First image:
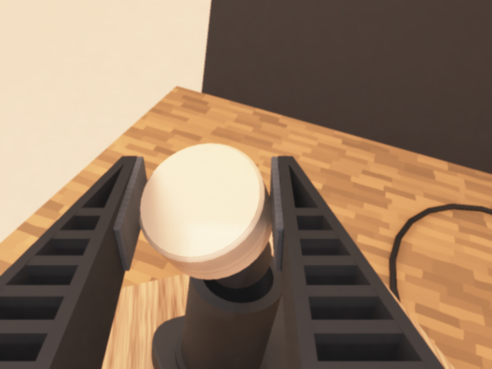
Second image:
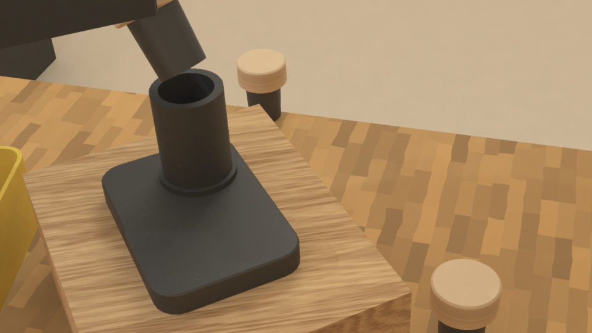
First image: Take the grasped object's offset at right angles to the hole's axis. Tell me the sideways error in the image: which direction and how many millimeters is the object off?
Left, 0.9 mm
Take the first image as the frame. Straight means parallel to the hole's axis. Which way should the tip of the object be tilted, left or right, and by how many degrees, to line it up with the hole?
Left, 17 degrees
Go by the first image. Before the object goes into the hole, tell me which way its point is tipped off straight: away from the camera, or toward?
Away
